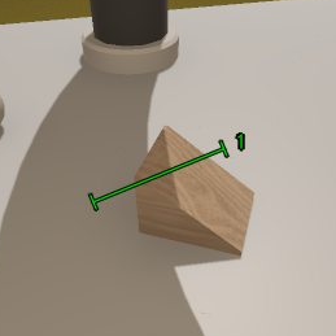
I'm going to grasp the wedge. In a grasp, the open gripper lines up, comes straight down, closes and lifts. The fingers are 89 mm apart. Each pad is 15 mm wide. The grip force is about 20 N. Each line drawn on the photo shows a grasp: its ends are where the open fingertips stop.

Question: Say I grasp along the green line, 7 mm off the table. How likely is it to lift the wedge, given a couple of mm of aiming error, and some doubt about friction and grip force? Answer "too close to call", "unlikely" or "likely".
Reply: unlikely
